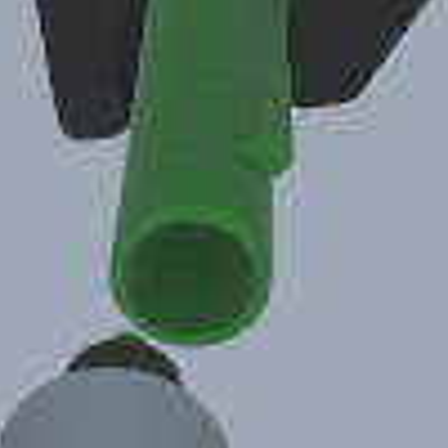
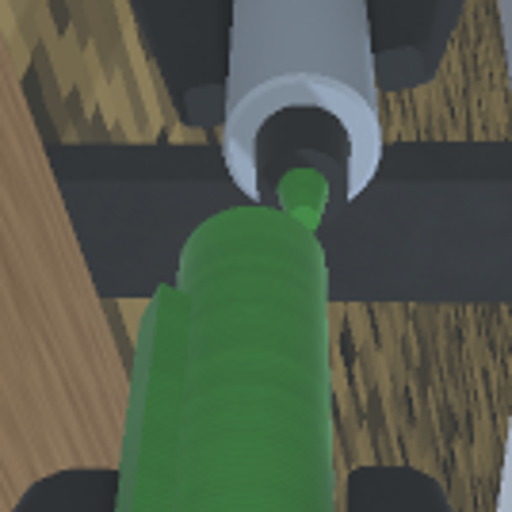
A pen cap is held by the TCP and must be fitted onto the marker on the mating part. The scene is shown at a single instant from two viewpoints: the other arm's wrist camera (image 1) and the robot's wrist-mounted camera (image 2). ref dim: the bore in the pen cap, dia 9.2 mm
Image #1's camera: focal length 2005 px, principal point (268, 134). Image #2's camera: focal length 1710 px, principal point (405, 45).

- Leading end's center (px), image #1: (190, 279)
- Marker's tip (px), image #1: (127, 348)
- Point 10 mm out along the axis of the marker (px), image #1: (136, 273)
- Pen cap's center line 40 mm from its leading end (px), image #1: (206, 51)
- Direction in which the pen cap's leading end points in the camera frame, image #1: [0.00, 0.43, -0.90]
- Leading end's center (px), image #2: (252, 267)
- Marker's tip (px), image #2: (303, 220)
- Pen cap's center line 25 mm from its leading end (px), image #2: (245, 469)
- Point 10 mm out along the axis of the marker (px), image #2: (304, 284)
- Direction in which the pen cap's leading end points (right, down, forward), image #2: [-0.06, -0.40, 0.91]
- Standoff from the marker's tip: 7.5 mm
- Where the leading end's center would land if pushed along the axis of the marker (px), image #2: (254, 220)
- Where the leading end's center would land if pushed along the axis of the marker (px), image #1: (186, 336)

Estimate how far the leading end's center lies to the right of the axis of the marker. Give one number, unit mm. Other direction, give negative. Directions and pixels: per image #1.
3.8

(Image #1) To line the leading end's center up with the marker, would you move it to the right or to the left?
Left

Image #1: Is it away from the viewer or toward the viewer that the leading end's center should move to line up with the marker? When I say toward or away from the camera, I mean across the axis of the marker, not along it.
Away

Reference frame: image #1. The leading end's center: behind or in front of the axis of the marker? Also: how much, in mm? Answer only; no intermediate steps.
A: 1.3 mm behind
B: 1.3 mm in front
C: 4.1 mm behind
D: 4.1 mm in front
B

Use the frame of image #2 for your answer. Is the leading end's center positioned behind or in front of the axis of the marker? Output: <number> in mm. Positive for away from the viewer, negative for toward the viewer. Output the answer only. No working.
0.0

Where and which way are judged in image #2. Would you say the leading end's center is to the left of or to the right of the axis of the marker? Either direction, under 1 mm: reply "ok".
Left

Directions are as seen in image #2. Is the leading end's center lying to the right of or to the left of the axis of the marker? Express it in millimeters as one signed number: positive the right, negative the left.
-4.0
